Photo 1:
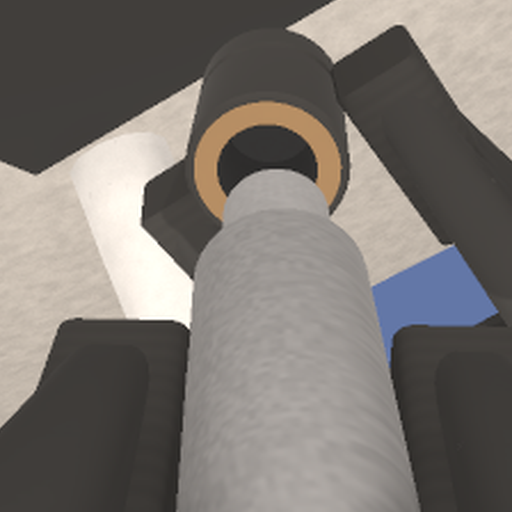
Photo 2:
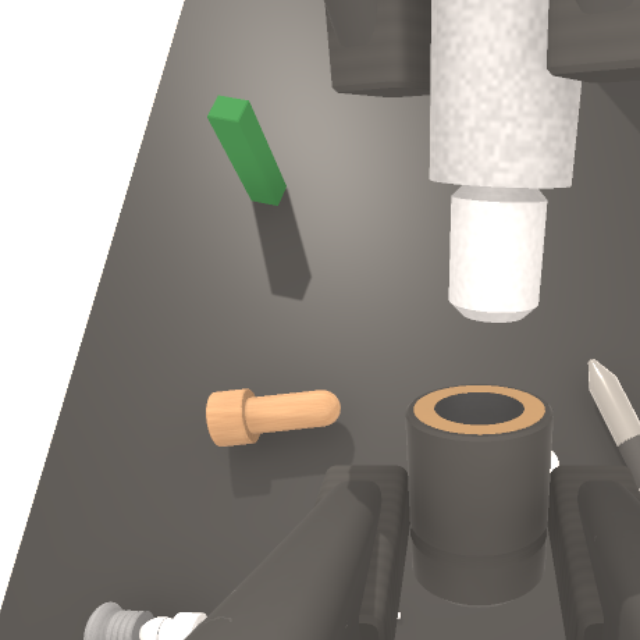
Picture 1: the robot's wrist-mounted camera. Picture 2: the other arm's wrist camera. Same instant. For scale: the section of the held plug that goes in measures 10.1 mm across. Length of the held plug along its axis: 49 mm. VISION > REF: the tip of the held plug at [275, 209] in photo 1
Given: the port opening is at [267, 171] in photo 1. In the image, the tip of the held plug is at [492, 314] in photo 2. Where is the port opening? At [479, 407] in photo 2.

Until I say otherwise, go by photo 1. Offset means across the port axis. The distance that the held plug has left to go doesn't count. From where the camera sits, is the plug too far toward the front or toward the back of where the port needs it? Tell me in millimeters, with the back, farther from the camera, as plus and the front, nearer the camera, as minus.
-1 mm
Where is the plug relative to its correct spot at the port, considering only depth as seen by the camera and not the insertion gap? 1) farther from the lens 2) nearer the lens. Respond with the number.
2
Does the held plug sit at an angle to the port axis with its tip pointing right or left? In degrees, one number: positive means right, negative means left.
-3
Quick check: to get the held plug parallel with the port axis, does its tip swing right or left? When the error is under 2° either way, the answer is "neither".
Right
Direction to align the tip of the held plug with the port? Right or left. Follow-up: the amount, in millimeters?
1 mm left
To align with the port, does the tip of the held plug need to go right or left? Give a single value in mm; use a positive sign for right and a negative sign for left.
-1
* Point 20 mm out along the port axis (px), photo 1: [262, 266]
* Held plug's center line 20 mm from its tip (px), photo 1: [283, 326]
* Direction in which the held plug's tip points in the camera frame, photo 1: [-0.04, -0.47, 0.88]
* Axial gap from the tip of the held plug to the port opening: 11 mm
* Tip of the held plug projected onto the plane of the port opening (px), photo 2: [491, 406]
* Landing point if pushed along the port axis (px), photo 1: [277, 161]
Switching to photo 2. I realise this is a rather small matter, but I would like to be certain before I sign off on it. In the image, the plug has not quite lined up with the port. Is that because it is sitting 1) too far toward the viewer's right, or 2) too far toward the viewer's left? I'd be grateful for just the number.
1
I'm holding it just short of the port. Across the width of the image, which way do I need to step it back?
To the left.
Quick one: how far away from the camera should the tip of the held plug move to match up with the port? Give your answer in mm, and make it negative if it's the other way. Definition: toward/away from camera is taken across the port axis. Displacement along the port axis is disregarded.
0
